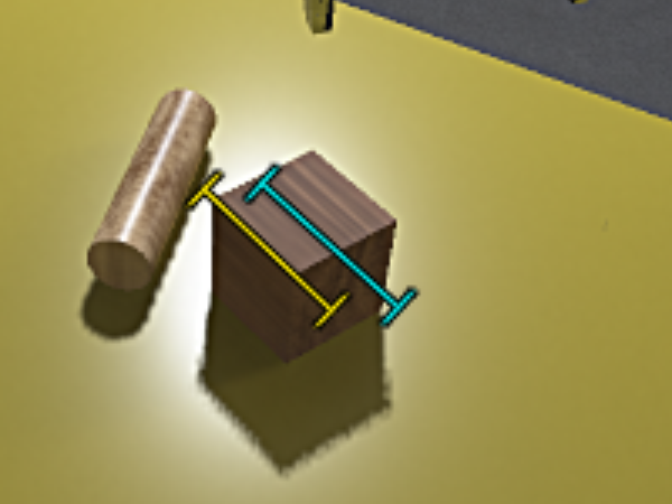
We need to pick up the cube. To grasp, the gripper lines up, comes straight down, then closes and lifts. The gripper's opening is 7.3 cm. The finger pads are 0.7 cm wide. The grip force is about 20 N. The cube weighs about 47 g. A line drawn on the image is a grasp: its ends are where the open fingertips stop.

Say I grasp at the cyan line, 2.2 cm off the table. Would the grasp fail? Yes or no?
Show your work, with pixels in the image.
Open fingertips: [262, 183] and [398, 307]
Way in: clear.
The fingers overlap it by 2.0 cm from their tips.
Width at the pads: 4.2 cm
Once gripped, the pads press on it head-on.
Weight: about 47 g
Center of mass: [299, 255], 1.1 cm horizontally from the middle of where it's gripped
The pads can hold that.
Answer: No
